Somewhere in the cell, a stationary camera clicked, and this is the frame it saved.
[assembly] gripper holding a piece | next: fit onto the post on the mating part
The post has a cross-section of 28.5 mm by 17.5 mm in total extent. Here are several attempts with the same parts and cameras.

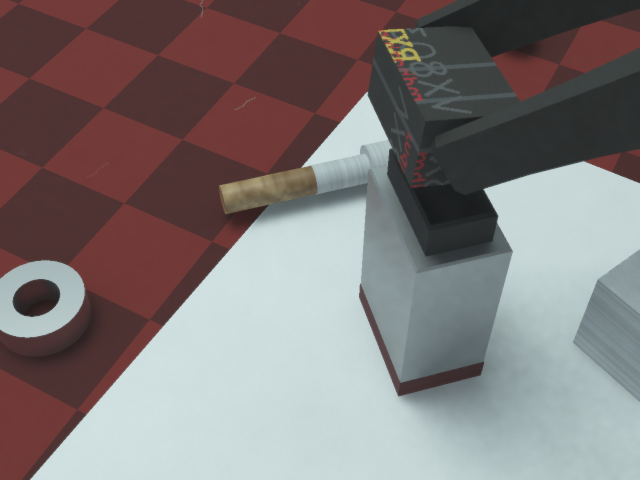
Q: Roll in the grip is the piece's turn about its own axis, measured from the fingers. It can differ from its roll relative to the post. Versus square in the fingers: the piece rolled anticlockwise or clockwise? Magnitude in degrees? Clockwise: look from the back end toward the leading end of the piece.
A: 13° anticlockwise
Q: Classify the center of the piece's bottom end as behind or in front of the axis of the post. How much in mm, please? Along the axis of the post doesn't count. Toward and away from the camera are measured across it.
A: 2 mm in front
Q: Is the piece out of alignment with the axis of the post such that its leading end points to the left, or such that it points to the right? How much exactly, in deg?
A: 4° left
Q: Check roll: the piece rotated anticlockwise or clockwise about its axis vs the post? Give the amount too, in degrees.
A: 2° clockwise
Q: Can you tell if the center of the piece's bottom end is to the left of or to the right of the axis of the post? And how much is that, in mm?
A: 3 mm left
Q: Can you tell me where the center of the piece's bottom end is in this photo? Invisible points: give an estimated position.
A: [434, 136]

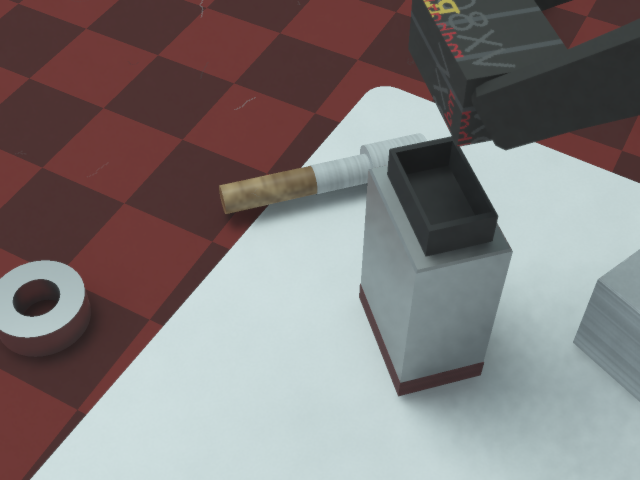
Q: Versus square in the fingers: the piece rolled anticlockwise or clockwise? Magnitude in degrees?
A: 17° anticlockwise
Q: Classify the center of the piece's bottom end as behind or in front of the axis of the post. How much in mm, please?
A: 3 mm behind
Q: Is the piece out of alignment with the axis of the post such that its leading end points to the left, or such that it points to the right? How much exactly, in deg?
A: 1° right
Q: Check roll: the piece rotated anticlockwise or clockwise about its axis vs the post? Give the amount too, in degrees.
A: 2° clockwise
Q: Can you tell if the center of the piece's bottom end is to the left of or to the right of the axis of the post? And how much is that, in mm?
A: 5 mm right
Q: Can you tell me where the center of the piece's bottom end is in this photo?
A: [479, 87]

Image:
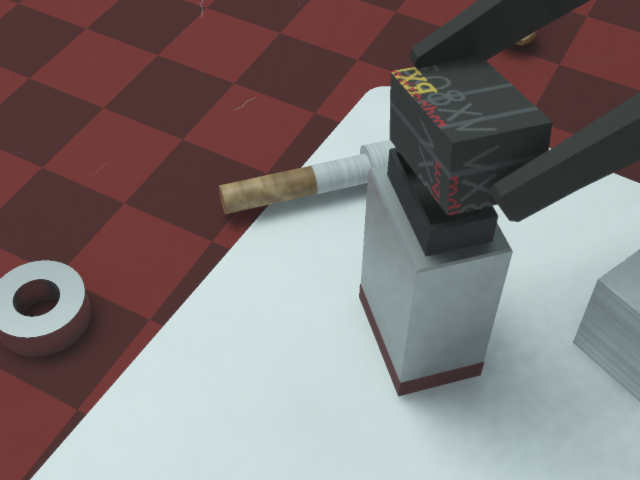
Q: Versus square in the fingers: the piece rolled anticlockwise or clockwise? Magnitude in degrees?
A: 5° clockwise
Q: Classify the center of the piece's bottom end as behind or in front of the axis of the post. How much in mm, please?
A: 6 mm in front
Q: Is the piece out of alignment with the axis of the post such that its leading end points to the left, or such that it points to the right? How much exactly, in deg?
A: 5° right
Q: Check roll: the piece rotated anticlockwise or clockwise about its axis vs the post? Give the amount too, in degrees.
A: 2° anticlockwise
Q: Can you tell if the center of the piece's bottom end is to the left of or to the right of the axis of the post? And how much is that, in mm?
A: 4 mm right
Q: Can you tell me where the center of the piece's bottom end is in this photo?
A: [462, 166]

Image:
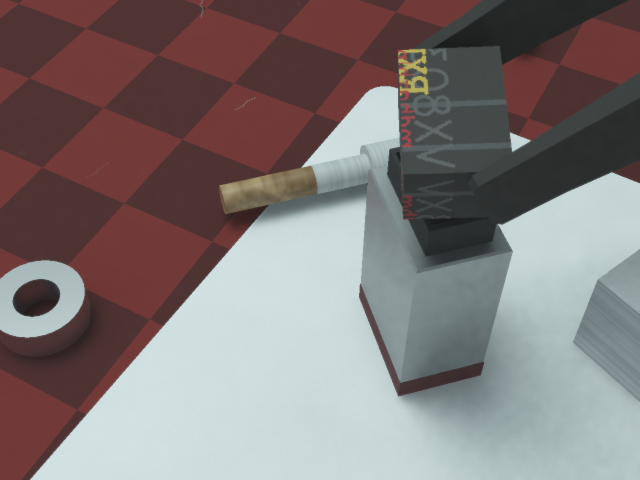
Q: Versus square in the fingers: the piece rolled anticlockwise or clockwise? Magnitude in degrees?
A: 18° clockwise
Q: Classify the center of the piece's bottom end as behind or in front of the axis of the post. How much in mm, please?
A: 4 mm in front
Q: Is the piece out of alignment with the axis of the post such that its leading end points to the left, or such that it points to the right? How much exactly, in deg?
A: 2° right
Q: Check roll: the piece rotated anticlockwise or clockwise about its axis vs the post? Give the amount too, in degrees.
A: 17° clockwise
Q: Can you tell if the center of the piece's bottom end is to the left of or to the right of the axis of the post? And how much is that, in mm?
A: 1 mm right
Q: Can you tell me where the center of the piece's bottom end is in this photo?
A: [449, 156]

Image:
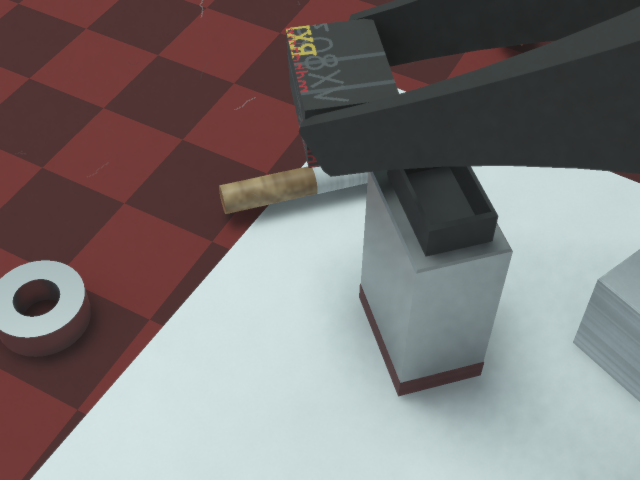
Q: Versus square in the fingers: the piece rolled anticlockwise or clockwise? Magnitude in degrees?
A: 26° anticlockwise
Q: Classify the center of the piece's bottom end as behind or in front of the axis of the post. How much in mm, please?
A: 17 mm behind
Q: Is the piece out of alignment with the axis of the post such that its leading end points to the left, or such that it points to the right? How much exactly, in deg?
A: 3° right
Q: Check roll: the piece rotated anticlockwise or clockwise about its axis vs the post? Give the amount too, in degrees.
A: 7° clockwise
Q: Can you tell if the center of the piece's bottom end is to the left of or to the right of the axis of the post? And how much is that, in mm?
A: 26 mm left
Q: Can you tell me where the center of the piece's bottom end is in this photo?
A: [342, 119]
